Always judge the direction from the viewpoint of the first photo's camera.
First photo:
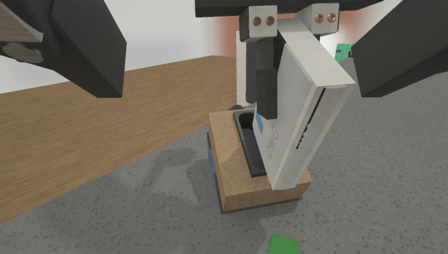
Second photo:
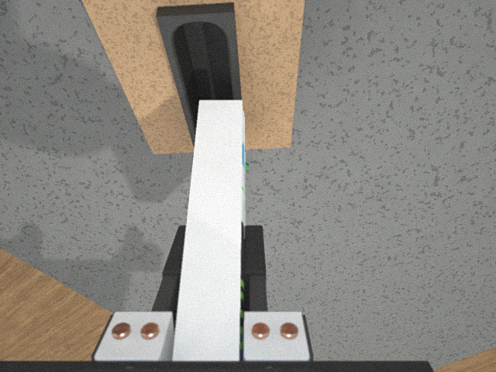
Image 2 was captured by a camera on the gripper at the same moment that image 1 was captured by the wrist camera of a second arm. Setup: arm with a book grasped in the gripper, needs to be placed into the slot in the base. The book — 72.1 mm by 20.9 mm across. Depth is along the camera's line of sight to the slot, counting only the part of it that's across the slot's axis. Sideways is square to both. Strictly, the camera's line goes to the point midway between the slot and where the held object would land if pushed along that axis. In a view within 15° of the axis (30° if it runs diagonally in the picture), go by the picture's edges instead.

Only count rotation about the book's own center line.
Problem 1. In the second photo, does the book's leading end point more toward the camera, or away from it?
Away
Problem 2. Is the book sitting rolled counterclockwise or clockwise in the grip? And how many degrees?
0 degrees
